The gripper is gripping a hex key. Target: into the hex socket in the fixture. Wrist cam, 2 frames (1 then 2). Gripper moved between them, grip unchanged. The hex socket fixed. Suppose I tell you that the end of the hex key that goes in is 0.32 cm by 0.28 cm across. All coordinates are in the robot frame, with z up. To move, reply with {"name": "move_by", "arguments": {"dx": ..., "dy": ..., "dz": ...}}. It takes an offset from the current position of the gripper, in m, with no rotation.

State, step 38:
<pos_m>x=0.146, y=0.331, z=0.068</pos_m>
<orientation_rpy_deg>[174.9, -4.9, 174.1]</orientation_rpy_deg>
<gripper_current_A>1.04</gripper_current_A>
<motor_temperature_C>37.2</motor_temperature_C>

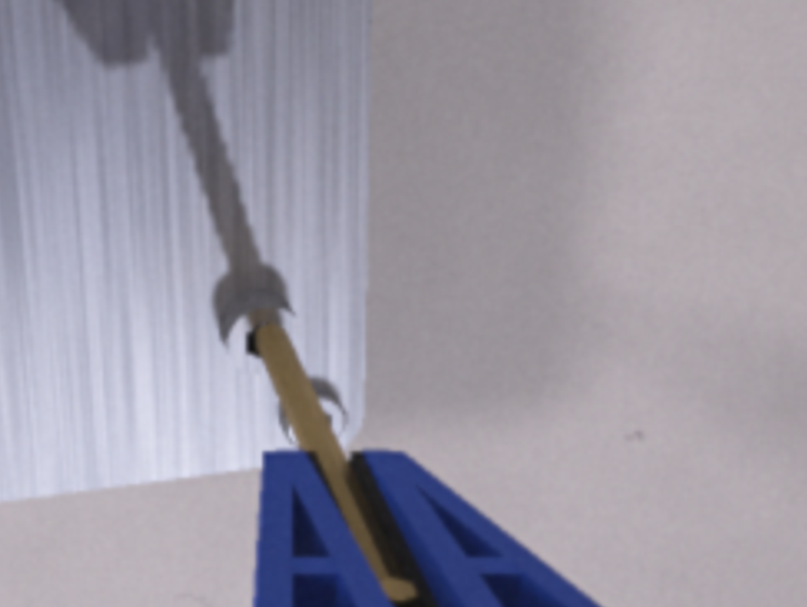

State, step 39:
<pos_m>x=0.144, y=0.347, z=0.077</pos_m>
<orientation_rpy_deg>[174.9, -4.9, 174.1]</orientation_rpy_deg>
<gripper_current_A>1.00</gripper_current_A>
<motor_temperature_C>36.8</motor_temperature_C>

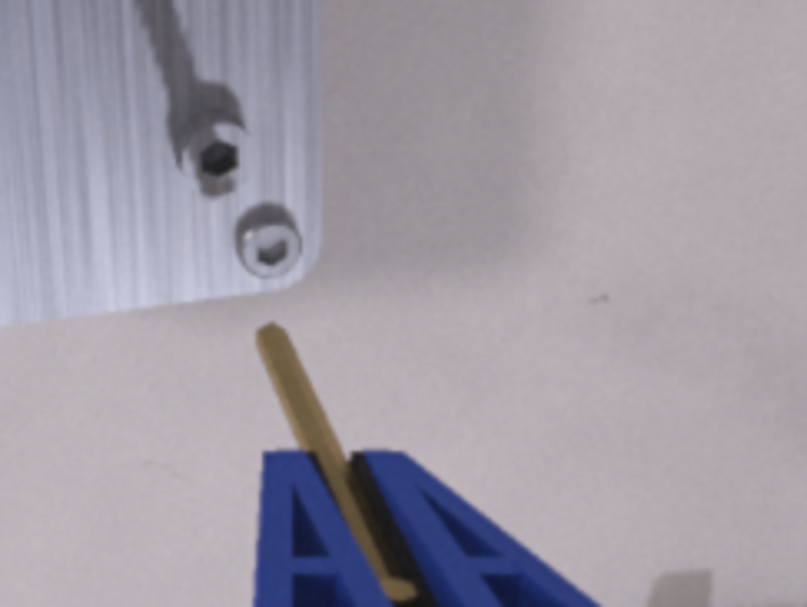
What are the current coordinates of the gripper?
x=0.144, y=0.347, z=0.077
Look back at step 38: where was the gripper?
x=0.146, y=0.331, z=0.068
